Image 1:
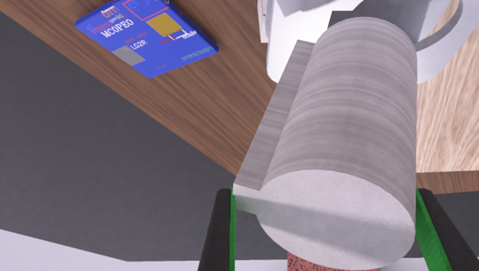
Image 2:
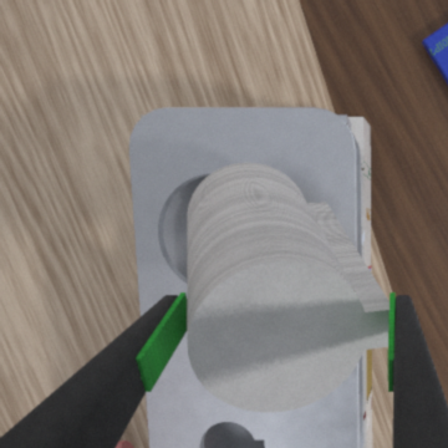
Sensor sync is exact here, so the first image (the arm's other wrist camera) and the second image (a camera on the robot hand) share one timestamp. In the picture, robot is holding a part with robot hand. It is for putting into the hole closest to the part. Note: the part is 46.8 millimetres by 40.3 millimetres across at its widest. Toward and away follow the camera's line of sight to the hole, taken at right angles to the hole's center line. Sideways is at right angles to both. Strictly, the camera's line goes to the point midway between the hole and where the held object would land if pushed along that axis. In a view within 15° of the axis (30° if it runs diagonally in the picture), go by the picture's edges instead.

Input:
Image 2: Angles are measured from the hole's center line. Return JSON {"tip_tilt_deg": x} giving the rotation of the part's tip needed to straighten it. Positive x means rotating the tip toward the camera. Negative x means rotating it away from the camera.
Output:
{"tip_tilt_deg": 18}

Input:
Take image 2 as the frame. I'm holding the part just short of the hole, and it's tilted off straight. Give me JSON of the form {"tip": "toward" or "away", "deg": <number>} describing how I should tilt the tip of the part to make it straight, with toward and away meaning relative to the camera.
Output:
{"tip": "toward", "deg": 18}

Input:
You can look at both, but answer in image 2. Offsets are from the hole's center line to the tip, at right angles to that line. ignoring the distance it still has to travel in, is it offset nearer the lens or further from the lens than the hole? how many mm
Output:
nearer the lens, 16.7 mm

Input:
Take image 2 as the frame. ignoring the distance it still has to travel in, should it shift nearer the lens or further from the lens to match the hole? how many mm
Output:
further from the lens, 16.7 mm

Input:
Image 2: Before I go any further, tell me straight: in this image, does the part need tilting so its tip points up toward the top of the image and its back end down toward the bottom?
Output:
No

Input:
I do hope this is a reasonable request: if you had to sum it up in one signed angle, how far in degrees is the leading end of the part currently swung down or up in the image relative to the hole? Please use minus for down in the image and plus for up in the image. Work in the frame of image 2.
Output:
+21°
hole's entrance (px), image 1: (400, 24)
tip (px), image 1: (361, 65)
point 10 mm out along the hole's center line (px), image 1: (405, 44)
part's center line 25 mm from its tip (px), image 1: (354, 102)
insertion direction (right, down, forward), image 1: [0.00, -0.90, 0.44]
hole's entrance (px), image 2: (218, 234)
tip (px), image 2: (249, 220)
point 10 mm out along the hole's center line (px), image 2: (209, 235)
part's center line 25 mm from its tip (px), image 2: (257, 249)
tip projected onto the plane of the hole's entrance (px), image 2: (261, 220)
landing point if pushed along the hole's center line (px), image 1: (356, 32)

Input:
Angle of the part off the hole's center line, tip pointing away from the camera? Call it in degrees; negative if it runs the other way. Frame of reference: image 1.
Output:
26
